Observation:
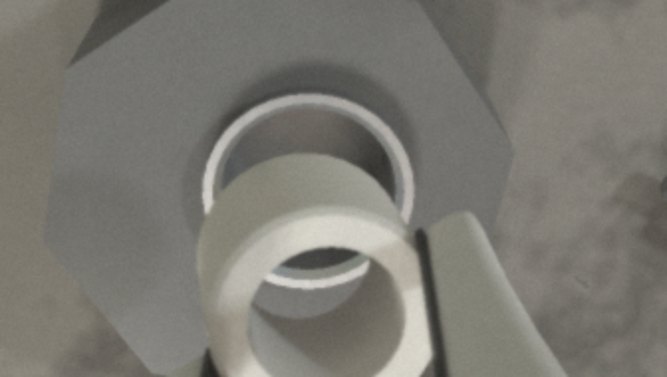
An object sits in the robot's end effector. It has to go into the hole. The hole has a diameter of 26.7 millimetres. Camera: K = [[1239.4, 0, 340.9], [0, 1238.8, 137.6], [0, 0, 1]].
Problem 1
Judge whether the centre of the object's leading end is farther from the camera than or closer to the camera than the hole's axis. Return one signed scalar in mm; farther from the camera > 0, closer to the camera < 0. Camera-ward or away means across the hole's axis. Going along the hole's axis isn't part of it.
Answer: -5

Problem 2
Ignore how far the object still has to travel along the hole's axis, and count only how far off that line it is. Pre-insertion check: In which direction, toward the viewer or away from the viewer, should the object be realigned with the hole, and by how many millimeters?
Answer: Away from the viewer, 5 mm

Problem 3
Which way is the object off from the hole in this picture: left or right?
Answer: left

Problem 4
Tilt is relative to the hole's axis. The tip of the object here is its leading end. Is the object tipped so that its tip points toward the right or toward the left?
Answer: Its tip points toward the left.

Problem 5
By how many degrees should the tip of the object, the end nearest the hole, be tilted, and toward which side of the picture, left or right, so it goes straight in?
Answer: 7° to the right

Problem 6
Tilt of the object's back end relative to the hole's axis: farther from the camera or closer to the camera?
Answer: Closer

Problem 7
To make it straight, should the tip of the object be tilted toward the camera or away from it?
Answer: The tip should be tilted 5° toward the camera.
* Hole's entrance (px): (308, 194)
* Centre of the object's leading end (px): (301, 253)
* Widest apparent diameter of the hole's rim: 176 px
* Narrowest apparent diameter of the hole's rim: 161 px
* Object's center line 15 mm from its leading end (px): (318, 298)
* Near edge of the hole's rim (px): (306, 111)
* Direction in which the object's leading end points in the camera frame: [-0.16, -0.26, 0.95]
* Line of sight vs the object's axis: 22°
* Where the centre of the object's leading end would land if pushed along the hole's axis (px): (299, 162)
